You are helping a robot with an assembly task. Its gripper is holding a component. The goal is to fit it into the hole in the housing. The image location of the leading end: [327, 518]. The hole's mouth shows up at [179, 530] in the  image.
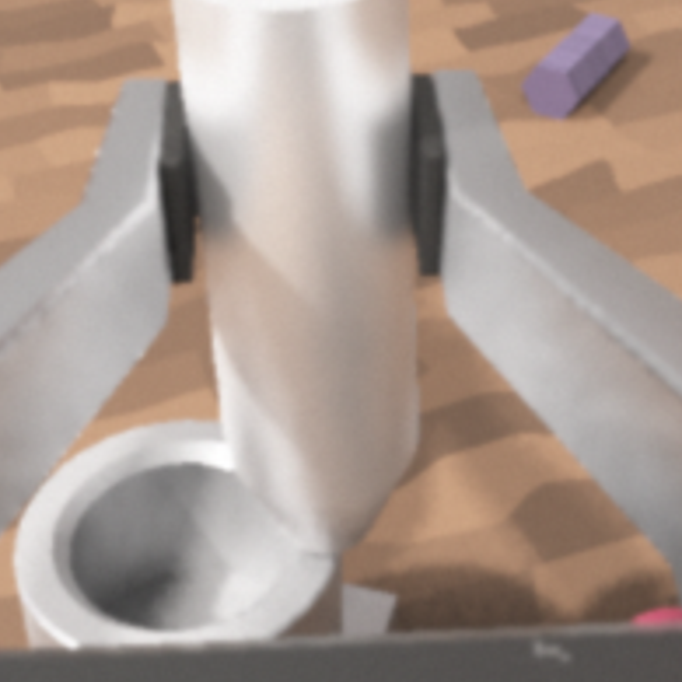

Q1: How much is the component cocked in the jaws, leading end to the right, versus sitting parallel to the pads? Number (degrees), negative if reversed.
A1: 2
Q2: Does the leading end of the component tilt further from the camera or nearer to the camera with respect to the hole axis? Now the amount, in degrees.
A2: nearer, 1 degree
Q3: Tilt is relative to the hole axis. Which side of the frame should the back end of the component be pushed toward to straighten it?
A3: Right
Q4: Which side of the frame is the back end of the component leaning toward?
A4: Left
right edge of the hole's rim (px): [289, 521]
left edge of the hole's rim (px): [67, 539]
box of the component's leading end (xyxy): [281, 484, 374, 553]
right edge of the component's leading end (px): [374, 513]
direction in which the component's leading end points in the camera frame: [0.04, 0.84, 0.54]
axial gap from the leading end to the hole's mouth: 1 mm
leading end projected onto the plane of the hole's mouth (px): [327, 525]
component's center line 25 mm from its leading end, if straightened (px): [323, 348]
